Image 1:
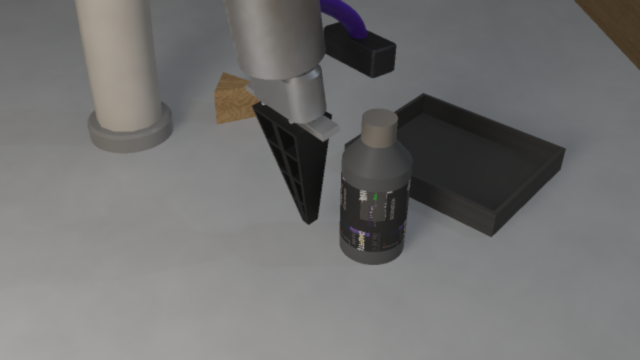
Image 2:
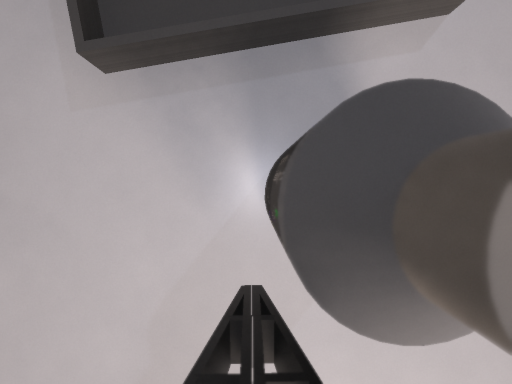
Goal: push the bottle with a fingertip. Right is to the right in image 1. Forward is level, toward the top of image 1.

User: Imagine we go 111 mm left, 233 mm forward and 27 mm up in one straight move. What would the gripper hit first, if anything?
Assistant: Nothing
